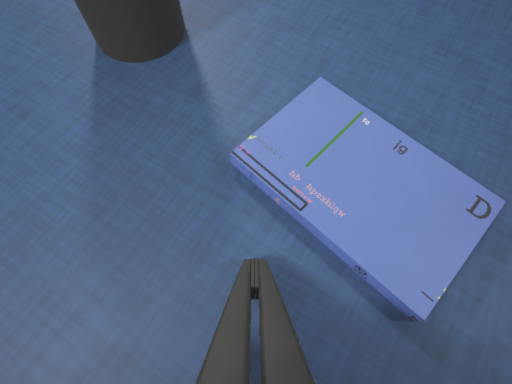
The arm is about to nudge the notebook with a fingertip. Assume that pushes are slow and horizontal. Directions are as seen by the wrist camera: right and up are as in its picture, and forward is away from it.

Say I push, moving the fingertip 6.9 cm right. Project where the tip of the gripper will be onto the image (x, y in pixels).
(384, 263)

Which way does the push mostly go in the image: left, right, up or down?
right

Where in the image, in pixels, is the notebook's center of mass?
(359, 181)

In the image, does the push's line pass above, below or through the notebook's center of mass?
Below it

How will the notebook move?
It slides, and turns counterclockwise by about 10° (seen from above).
